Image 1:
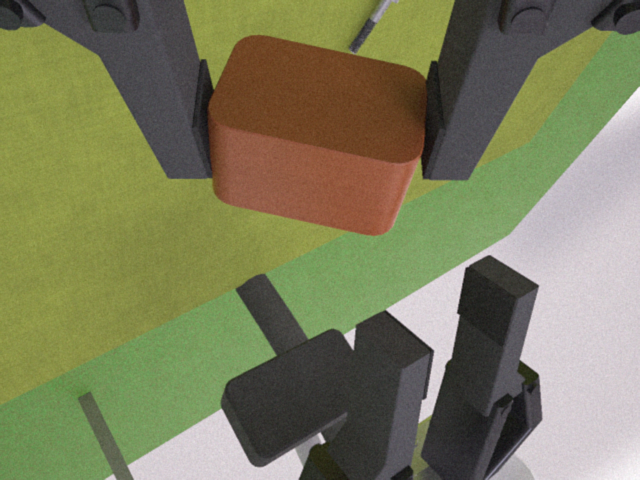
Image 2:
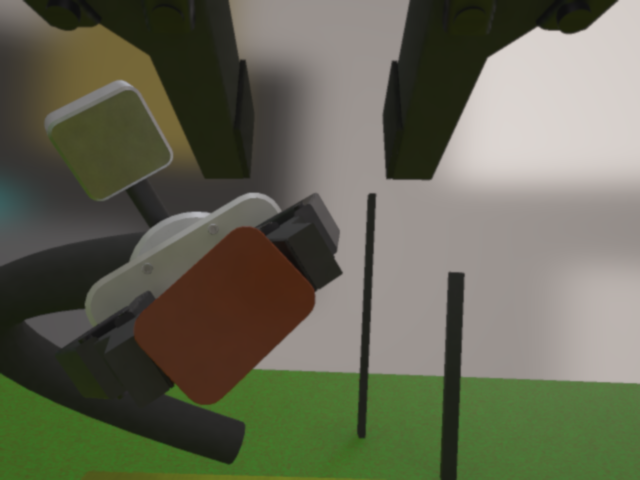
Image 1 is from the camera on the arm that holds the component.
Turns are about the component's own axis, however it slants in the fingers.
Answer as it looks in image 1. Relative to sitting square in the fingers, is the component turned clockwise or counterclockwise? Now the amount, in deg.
clockwise, 10.2 deg
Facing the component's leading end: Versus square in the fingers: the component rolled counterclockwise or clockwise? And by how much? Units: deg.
counterclockwise, 10.2 deg
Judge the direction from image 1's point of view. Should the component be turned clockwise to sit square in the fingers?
no
